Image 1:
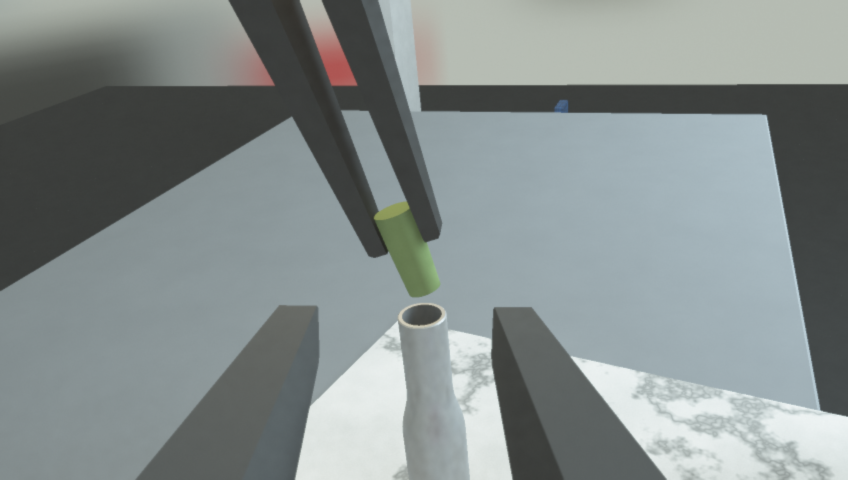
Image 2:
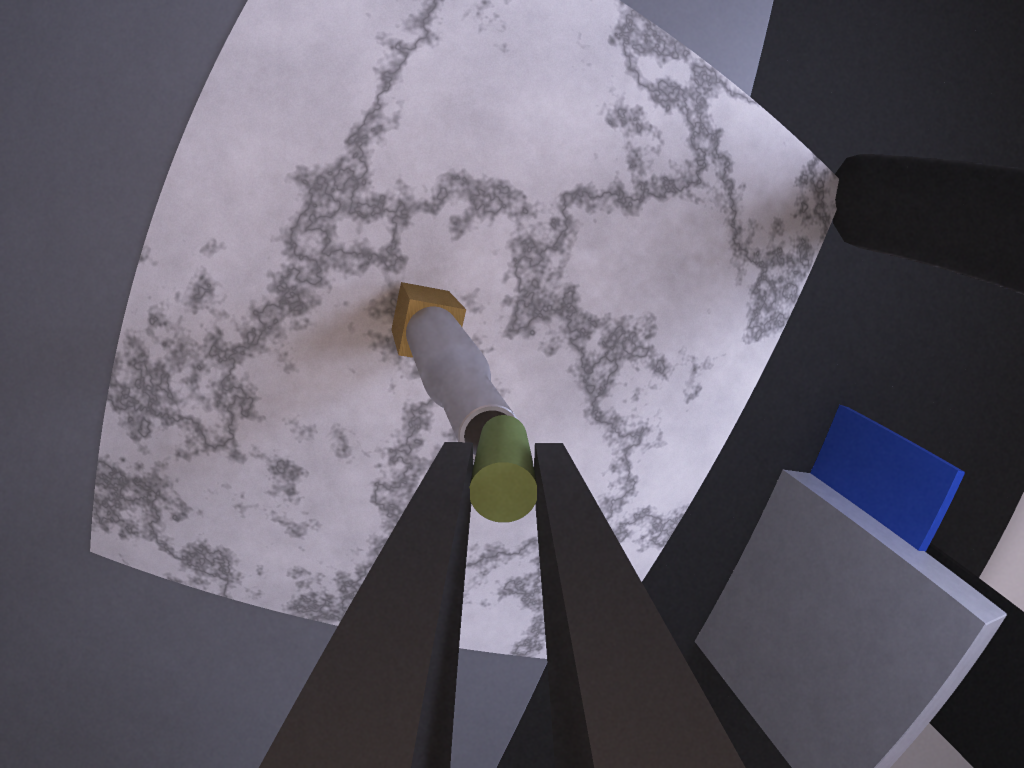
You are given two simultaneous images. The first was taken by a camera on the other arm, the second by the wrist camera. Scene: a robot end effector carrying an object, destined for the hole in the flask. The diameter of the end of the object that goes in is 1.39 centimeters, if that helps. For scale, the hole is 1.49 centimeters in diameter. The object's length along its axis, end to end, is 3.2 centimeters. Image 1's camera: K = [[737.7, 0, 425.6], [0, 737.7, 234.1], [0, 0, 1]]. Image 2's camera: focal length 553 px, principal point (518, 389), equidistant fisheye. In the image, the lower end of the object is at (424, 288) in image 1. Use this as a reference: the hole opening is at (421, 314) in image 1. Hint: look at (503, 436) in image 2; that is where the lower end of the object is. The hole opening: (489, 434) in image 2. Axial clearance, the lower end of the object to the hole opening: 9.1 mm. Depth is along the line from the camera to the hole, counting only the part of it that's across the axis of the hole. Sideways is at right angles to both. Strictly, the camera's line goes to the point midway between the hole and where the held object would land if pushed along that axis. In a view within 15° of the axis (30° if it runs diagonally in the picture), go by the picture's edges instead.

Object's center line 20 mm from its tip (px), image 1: (405, 241)
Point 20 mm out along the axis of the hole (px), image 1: (416, 267)
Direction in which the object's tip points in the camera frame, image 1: [0.34, 0.88, 0.33]
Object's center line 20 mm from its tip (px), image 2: (503, 468)
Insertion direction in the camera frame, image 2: [-0.28, -0.34, 0.90]
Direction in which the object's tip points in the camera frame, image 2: [-0.02, -0.30, 0.95]
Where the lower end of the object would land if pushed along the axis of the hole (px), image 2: (495, 423)
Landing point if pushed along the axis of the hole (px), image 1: (426, 309)
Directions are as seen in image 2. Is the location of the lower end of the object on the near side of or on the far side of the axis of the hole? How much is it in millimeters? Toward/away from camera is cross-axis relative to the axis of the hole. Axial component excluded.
2.2 mm to the near side
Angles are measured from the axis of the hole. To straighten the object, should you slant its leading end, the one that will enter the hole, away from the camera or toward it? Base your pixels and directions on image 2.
toward
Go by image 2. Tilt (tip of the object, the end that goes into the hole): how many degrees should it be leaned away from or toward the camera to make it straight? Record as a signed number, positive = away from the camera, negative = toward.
-10°
